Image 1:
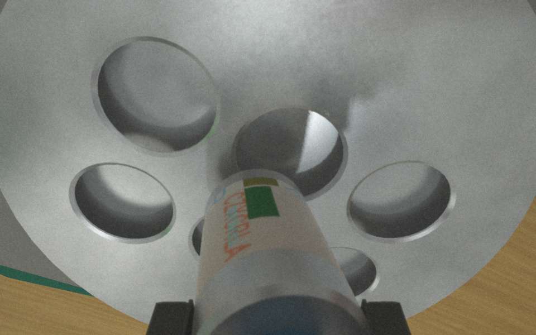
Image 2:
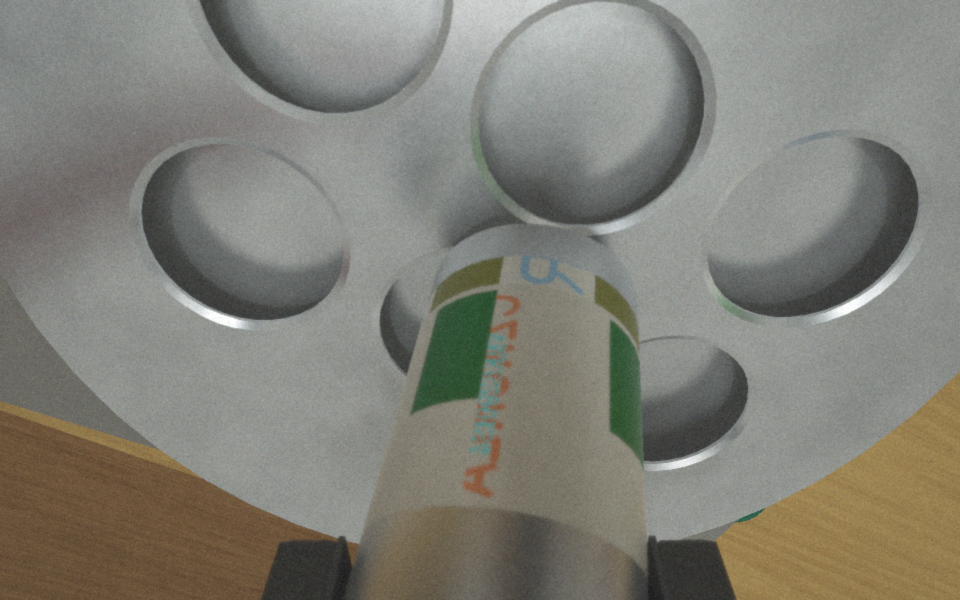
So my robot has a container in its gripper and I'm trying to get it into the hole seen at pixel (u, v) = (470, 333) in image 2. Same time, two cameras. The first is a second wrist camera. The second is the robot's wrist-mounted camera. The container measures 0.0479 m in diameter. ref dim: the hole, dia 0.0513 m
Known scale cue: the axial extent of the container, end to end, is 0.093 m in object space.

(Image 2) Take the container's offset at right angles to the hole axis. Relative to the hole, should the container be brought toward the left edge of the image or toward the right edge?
It should be brought toward the left edge.

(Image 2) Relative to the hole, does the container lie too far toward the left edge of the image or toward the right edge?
It lies too far toward the right edge.

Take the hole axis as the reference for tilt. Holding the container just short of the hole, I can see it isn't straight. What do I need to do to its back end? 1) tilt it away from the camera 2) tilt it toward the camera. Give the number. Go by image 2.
2

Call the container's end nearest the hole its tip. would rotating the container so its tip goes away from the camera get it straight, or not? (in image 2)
yes

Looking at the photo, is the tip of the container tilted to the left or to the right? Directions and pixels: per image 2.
To the right.

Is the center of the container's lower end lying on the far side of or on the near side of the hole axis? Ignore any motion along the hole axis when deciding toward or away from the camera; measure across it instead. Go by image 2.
near side
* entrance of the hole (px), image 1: (289, 159)
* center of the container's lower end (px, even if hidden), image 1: (255, 214)
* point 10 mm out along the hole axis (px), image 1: (290, 170)
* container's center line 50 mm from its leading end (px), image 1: (269, 284)
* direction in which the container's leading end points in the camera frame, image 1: [-0.12, -0.34, 0.93]
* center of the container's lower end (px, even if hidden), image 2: (533, 296)
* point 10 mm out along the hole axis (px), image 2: (469, 355)
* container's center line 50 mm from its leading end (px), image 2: (510, 491)
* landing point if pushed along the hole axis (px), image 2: (530, 265)
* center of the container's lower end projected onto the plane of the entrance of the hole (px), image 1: (257, 195)
